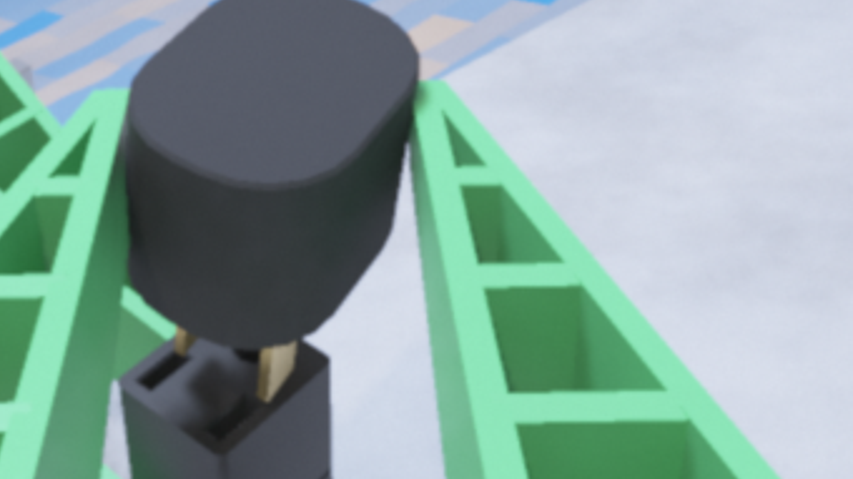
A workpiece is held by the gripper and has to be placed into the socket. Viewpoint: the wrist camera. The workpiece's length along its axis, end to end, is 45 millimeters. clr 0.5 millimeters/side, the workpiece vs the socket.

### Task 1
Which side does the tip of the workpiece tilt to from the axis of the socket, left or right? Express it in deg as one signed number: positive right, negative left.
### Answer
-5
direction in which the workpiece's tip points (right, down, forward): [-0.06, 0.80, 0.59]
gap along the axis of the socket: 3.6 mm
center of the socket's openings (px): (225, 370)
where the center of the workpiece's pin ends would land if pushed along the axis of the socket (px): (254, 355)
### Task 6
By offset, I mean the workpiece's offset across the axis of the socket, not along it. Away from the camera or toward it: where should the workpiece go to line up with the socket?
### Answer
Toward it
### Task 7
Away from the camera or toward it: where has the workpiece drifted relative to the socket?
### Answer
Away from it
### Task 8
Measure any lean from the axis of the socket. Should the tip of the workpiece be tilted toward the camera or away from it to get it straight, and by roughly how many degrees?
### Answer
Toward the camera, 6°
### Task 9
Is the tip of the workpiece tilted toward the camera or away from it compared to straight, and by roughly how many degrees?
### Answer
Away from the camera, 6°
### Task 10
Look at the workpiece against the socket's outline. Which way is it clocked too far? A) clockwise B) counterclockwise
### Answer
B
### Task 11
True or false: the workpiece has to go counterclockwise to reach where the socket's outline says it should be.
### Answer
False.
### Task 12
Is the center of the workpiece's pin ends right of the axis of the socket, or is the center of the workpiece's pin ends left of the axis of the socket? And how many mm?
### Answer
right, 4.1 mm
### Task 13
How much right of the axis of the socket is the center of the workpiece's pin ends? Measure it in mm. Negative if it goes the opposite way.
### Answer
4.1
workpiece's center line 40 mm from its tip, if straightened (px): (239, 87)
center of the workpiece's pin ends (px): (253, 335)
